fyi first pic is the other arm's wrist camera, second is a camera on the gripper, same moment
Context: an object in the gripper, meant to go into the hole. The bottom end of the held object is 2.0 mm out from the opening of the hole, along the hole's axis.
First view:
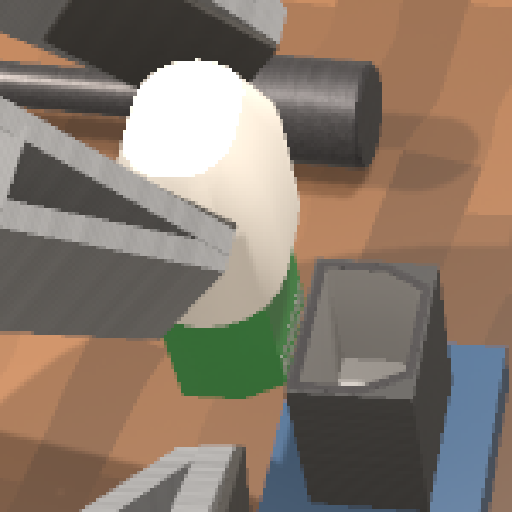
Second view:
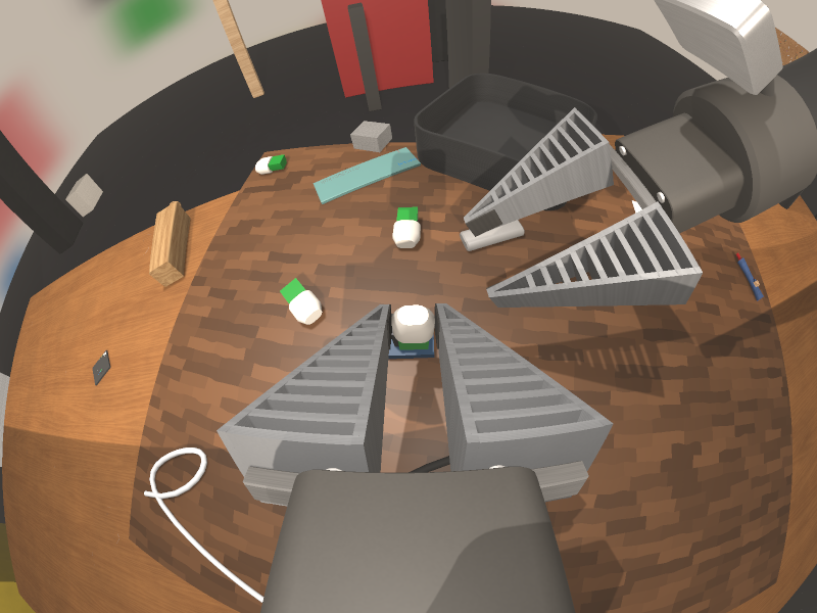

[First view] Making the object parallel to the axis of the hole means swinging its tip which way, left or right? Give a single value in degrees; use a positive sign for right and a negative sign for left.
-1.2

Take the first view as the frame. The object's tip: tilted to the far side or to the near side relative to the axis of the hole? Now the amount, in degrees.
3.6 degrees to the far side

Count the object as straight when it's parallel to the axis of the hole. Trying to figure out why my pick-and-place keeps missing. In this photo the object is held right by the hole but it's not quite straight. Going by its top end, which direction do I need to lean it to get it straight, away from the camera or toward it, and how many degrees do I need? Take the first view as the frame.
Away from the camera, 3.6°

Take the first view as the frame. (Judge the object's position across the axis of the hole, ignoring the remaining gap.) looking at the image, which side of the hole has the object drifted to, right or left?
left

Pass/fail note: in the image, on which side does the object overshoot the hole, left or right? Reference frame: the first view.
Left
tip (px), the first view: (247, 339)
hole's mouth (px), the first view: (363, 326)
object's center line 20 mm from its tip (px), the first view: (210, 212)
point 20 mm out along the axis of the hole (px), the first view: (340, 190)
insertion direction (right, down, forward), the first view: [0.06, 0.59, 0.80]
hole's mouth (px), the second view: (406, 323)
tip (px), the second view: (413, 340)
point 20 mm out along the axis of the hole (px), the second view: (402, 307)
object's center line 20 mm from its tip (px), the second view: (413, 326)
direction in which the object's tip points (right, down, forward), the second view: [0.03, 0.45, 0.89]
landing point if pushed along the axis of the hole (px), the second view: (414, 342)
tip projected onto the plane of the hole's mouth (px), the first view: (250, 351)

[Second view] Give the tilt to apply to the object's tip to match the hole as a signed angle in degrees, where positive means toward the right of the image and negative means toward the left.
+3.7°

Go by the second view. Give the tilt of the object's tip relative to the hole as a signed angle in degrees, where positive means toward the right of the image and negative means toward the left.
-3.7°
